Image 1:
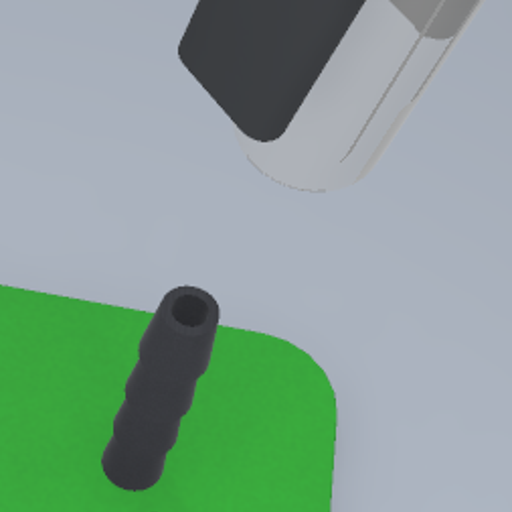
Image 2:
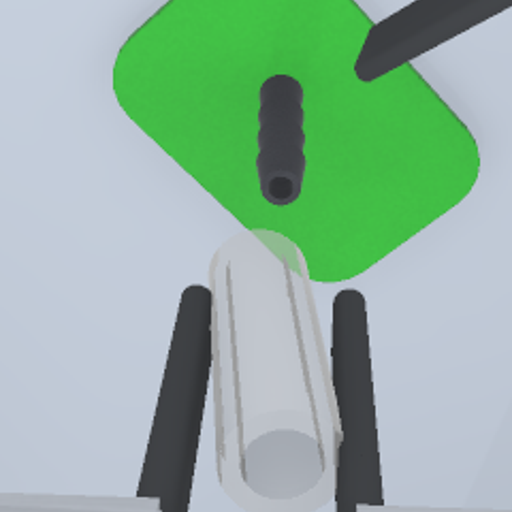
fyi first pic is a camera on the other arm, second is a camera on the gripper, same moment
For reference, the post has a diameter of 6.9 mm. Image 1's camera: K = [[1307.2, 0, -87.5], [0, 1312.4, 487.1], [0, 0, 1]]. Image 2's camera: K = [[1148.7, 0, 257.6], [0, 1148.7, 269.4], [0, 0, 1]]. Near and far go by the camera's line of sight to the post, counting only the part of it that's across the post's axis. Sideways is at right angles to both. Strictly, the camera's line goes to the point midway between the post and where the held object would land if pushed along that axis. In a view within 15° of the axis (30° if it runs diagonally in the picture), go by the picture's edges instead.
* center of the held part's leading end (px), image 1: (308, 126)
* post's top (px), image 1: (190, 310)
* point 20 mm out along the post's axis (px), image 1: (246, 161)
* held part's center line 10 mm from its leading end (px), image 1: (356, 38)
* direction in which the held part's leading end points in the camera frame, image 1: [-0.03, 0.31, 0.95]
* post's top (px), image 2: (280, 187)
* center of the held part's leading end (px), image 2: (257, 273)
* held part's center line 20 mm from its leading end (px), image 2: (269, 363)
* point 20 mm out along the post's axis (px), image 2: (280, 269)
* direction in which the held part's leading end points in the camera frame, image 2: [-0.06, -0.44, 0.90]
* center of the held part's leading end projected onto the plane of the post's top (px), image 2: (261, 172)
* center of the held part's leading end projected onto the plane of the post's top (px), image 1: (228, 313)

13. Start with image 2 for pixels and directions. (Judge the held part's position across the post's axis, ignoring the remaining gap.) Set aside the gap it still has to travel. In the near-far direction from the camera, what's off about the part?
It's too near the camera.

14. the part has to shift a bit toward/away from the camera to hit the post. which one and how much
away, 2.2 mm

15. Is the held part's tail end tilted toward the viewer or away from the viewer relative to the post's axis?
toward

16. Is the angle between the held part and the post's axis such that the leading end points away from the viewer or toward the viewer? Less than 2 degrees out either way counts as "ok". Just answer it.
away

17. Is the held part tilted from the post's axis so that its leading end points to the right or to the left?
left

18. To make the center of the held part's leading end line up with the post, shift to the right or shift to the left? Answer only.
right

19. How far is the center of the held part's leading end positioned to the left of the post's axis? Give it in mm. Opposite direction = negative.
2.6

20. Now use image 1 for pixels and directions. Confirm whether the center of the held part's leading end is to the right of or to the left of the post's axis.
right

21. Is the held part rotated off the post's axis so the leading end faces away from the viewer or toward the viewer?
away
